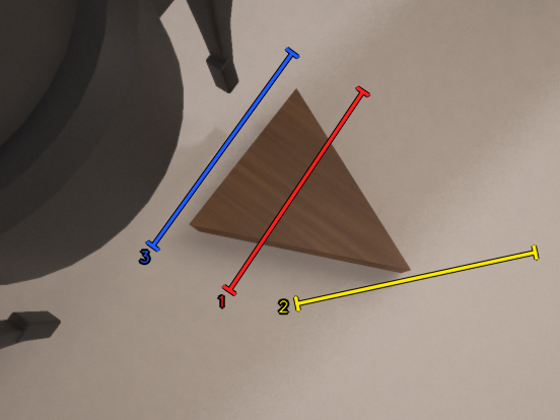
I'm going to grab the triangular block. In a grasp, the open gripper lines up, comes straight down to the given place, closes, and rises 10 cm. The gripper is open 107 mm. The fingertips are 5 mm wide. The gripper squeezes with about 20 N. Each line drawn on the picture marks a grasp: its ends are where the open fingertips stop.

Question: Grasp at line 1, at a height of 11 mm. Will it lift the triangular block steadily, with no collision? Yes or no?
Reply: Yes
